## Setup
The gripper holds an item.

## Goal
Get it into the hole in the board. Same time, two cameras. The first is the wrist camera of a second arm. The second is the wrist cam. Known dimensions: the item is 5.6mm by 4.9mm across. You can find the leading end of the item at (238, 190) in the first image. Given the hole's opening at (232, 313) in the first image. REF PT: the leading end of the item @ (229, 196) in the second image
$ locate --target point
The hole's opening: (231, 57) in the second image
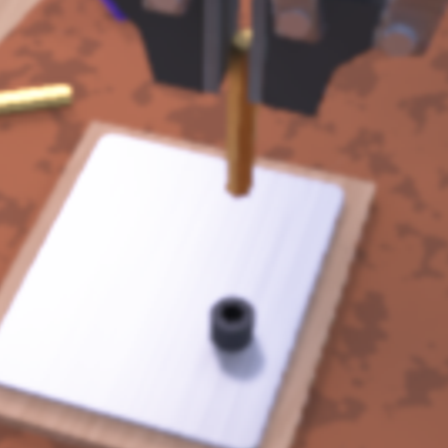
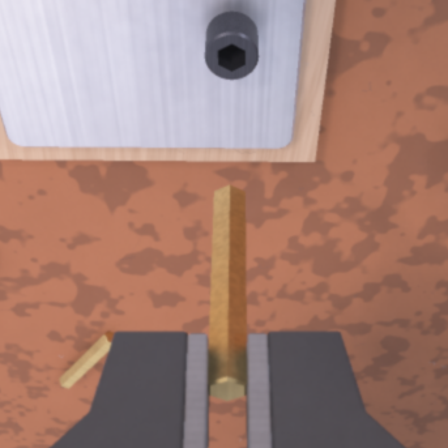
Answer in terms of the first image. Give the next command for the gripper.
It's lined up and straight, so slide it straight in.
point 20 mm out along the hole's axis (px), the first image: (235, 253)
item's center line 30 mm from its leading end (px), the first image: (245, 62)
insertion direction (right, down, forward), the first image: [0.05, 0.55, 0.83]
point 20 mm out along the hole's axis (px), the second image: (230, 123)
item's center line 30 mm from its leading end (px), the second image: (227, 358)
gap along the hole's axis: 38 mm
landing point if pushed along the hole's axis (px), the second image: (231, 57)
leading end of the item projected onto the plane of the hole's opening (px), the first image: (232, 313)

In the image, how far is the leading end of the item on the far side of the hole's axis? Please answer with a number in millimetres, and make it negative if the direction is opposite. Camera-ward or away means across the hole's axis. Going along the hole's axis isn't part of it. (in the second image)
0
